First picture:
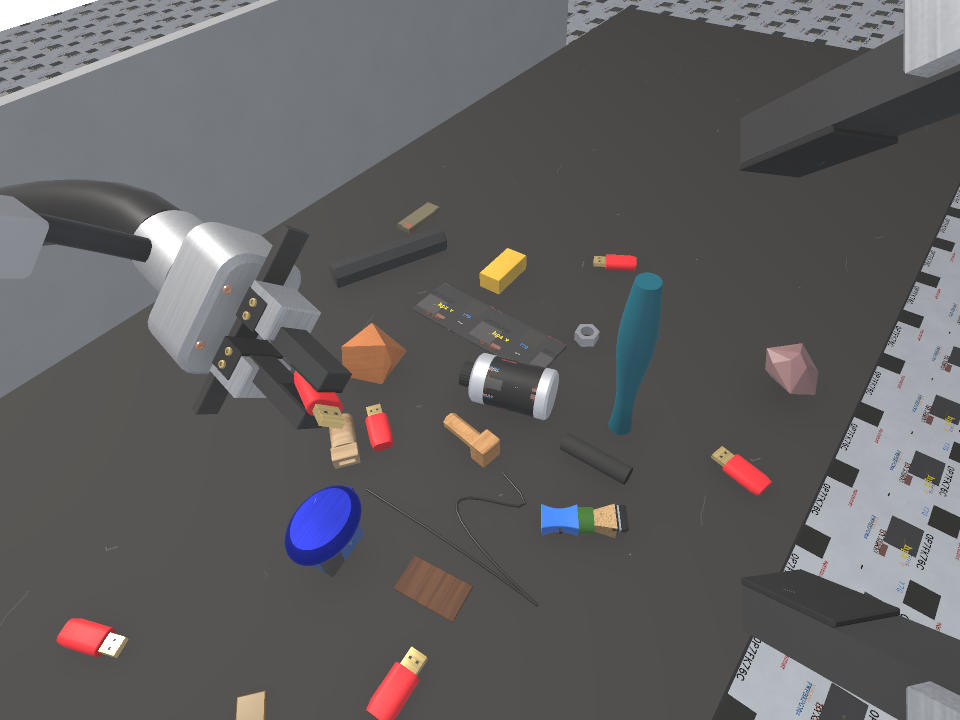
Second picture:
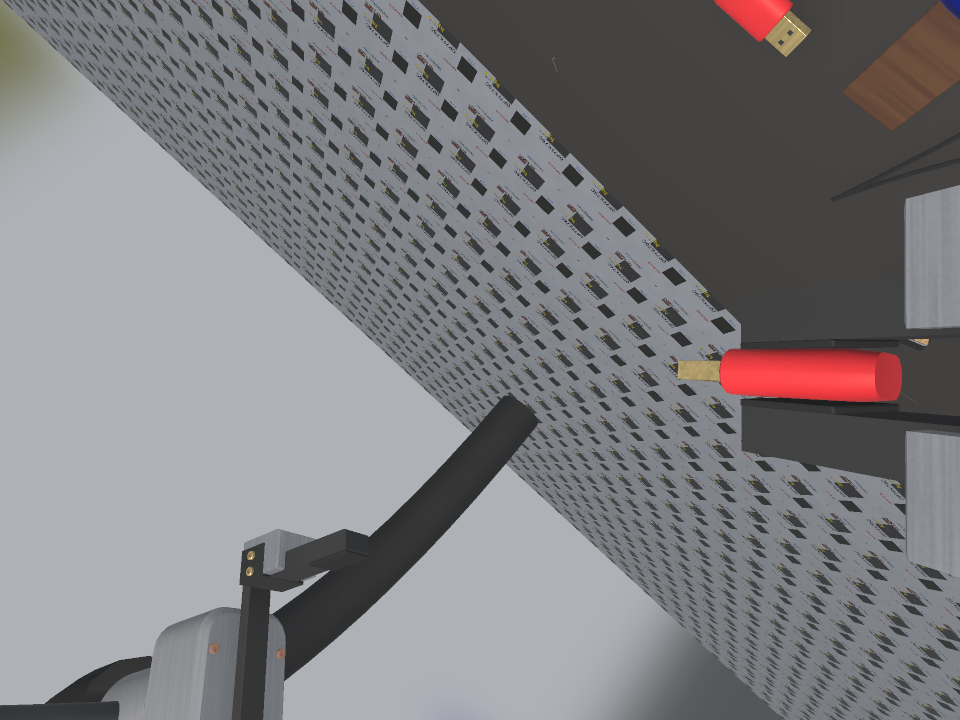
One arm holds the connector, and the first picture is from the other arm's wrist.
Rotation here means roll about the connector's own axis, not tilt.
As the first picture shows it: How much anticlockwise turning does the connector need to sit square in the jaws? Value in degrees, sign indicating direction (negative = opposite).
-5

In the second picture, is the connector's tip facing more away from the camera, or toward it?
Away

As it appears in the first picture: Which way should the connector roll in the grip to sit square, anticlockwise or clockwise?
Clockwise

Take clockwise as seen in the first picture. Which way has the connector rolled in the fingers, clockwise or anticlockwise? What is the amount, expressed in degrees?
Anticlockwise, 5°

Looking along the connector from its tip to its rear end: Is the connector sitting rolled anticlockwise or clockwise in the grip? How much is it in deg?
Anticlockwise, 5°
